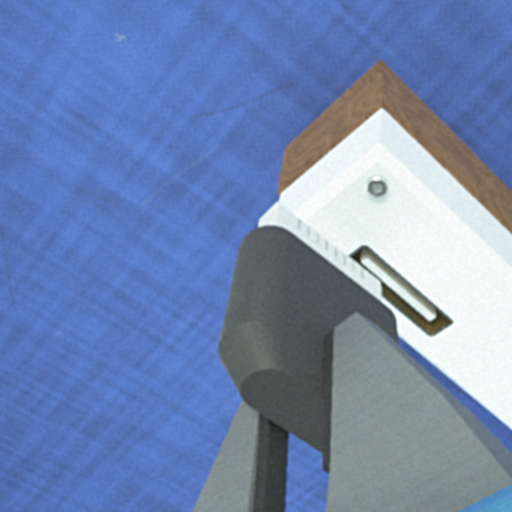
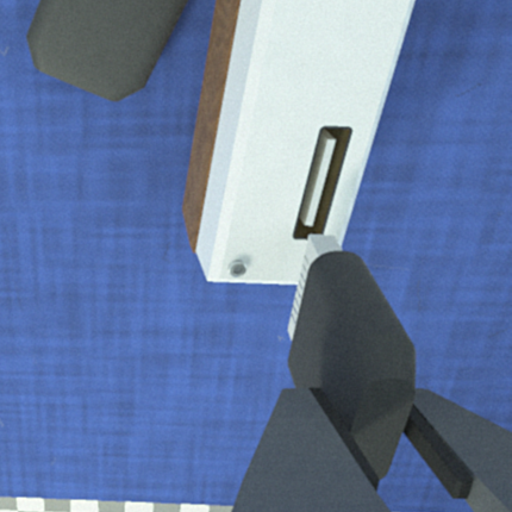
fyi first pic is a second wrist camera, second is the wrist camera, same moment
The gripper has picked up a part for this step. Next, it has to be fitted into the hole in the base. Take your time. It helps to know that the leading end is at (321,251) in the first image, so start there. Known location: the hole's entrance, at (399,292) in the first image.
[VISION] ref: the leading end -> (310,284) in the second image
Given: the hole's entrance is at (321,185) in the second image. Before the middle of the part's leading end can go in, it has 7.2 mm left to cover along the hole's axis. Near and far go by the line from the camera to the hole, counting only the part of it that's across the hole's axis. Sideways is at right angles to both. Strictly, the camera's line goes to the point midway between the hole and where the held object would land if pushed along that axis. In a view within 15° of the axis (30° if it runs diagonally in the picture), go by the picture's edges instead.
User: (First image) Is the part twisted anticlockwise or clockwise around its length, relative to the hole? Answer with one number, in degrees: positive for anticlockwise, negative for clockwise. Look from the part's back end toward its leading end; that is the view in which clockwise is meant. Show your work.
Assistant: Across its leading end, its midline runs from (268,210) to (371,290)
Matched to the hole, that would run from (270,208) to (369,291)
So it's rolled about 2° anticlockwise
Answer: 2
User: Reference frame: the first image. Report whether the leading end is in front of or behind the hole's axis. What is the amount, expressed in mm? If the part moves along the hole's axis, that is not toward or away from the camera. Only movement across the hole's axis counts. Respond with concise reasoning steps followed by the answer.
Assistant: The first image: leading end at (321,251), hole at (399,292)
The second image: leading end at (310,284), hole at (321,185)
Let g be the gap along the axis, d the offset away from the first image's camera, and s the offset to the right in the first image
s ≈ -15.9 mm
In the first image it looks -7.3 mm out along the axis: 0.64 g + 0.77 d + 0.06 s = -7.3
In the second image it looks -15.2 mm across the axis (right is positive): 1.0 d + 0.06 s = -15.2
Solving: g = 7.2 mm, d = -14.2 mm
Answer: 14.2 mm in front
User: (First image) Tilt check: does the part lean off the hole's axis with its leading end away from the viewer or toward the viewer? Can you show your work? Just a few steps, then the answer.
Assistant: Leading end at (321,251)
30 mm back along its center line: (317,355)
If it were straight, that would be at (303,364)
The difference has a component of 10.1 px toward the viewer
At about 4.54 px/mm, that's 10.1 / 4.54 = 2.2 mm
Its back end leans asin(2.2 / 30) = 4° that way, so its leading end points away from the viewer
Answer: Away
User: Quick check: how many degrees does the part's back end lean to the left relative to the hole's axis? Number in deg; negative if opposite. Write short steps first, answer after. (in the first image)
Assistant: Leading end at (321,251)
30 mm back along its center line: (317,355)
If it were straight, that would be at (303,364)
The difference has a component of 13.3 px to the right
At about 6.35 px/mm, that's 13.3 / 6.35 = 2.1 mm
Its back end leans asin(2.1 / 30) = 4° that way, so its leading end points to the left
Answer: -4
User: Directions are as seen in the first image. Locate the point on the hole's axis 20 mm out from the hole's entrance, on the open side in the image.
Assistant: (397,361)
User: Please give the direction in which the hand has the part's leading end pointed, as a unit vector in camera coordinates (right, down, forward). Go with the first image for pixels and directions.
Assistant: [0.01, -0.55, 0.83]
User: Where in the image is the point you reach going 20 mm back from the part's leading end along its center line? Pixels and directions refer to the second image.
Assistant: (335,341)
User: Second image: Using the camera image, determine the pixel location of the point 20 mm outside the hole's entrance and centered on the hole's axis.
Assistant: (359,231)
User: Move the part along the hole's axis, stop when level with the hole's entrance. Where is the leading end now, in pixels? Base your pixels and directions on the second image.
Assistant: (299,267)
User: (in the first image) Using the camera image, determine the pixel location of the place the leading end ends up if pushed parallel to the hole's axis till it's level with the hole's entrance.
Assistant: (325,229)
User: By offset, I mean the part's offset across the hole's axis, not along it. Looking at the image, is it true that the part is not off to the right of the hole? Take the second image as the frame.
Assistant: Yes
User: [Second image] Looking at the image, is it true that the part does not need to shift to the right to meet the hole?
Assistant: No
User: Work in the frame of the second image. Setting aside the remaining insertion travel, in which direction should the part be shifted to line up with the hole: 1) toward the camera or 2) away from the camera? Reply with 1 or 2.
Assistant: 1
